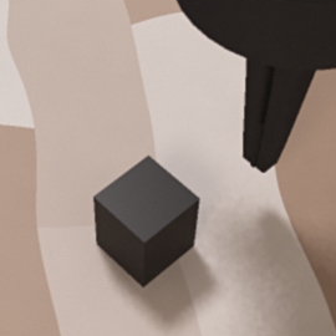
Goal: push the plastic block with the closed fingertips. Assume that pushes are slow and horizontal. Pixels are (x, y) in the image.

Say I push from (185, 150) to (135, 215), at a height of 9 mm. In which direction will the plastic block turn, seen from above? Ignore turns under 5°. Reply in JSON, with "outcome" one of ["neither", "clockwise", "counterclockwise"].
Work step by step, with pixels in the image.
In the image, it goes mostly down.
The center of mass is at (145, 222). Projected to the push's height, it's at (145, 233).
The push's line passes left of the center of mass.
Pushing down, left of the center of mass, turns it counterclockwise.
Answer: {"outcome": "counterclockwise"}
